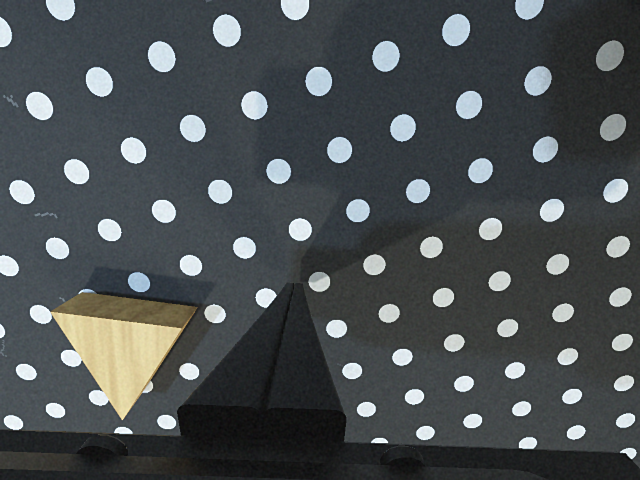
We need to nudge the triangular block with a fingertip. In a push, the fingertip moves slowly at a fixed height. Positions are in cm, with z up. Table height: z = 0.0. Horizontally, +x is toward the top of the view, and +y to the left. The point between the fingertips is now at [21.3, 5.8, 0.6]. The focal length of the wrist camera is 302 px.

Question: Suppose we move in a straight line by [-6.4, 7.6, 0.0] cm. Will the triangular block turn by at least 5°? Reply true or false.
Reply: false

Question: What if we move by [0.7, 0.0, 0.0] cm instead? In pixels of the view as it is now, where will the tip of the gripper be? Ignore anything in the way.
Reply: [294, 271]

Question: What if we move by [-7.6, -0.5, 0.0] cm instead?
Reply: [311, 465]
